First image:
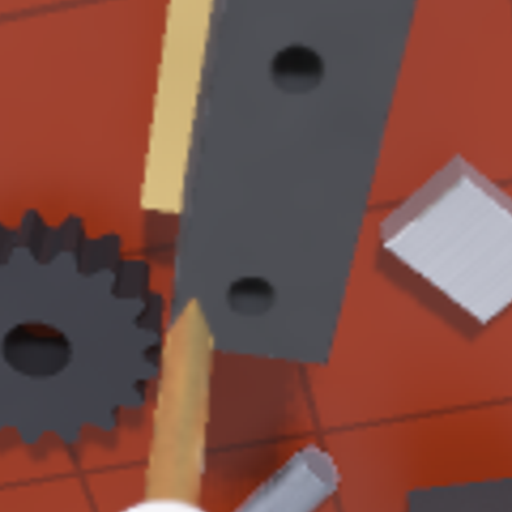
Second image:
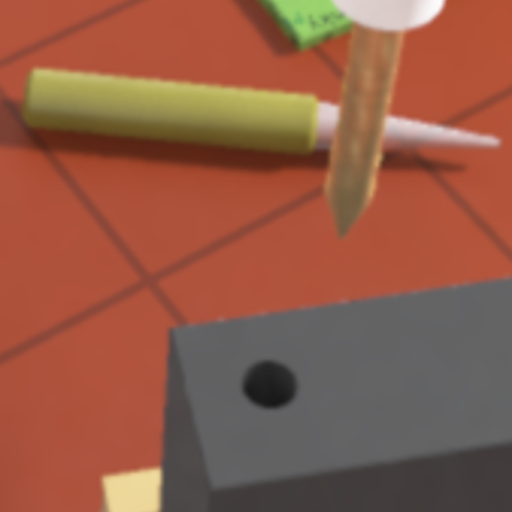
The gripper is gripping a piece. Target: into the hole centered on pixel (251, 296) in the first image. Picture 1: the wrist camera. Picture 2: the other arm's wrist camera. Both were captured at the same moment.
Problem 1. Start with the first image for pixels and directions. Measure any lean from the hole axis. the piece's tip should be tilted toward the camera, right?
yes
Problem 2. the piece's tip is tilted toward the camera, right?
no
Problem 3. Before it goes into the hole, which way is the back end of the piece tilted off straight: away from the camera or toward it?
The back end is tilted 1.7° toward the camera.
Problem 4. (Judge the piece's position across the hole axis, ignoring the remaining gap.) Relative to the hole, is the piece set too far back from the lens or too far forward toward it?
Too far forward toward the lens, 10.6 mm.
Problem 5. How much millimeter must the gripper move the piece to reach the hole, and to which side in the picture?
7.4 mm to the right
